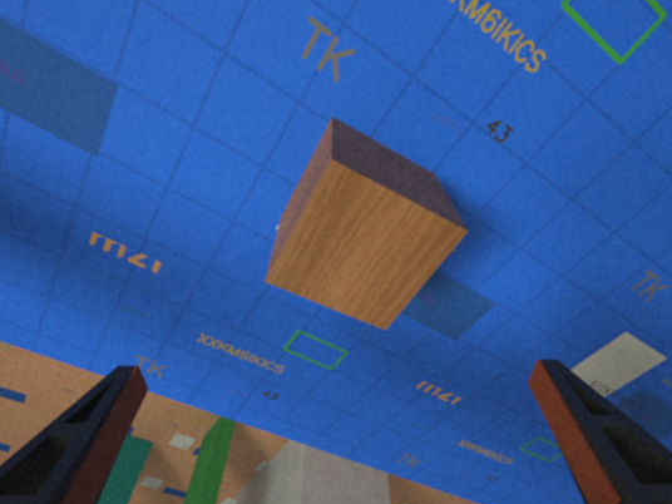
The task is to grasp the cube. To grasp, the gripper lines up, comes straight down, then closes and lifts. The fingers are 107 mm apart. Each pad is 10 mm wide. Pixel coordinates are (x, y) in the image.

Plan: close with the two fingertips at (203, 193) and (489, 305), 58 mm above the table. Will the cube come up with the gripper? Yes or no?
No
